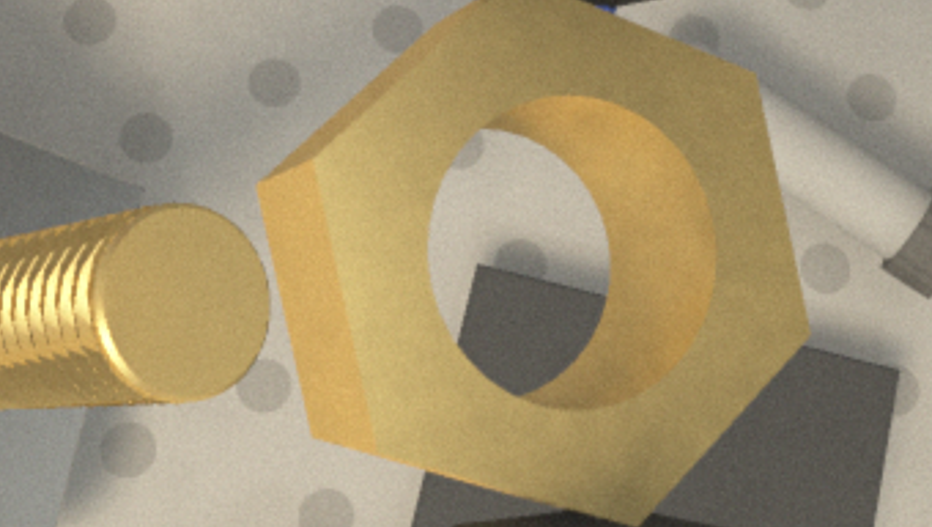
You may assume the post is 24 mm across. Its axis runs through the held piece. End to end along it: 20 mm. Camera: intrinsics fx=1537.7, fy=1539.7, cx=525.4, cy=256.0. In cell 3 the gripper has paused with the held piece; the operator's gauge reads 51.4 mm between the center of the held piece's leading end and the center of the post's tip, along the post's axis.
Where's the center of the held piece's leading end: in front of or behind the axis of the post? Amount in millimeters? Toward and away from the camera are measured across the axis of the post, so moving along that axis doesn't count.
In front, 0.1 mm
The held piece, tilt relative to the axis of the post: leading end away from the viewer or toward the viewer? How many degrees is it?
Away, 22 degrees
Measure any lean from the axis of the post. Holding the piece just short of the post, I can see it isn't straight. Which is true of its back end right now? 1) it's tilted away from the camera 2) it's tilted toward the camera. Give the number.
2
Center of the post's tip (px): (189,301)
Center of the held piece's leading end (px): (486,264)
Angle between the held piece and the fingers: 15 degrees
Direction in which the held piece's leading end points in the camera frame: [-0.37, 0.05, 0.93]
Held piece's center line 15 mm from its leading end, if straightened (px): (606,249)
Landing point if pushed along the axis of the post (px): (189,301)
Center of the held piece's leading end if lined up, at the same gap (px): (487,264)
